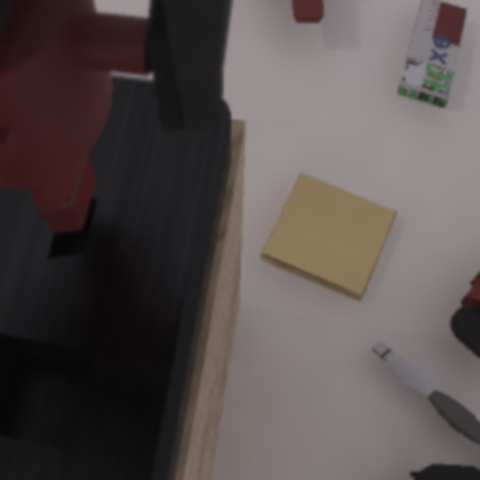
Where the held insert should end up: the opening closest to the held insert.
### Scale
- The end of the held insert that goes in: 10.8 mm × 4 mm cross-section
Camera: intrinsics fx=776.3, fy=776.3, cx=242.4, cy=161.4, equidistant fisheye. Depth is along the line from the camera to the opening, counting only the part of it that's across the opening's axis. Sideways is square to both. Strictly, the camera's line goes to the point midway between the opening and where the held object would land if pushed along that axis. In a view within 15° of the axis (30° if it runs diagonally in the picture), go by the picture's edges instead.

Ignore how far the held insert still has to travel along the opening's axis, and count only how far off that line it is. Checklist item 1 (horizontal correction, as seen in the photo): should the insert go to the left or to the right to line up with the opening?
Left

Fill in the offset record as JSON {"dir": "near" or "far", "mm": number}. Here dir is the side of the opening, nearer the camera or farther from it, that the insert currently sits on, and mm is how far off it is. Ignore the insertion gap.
{"dir": "near", "mm": 1.2}
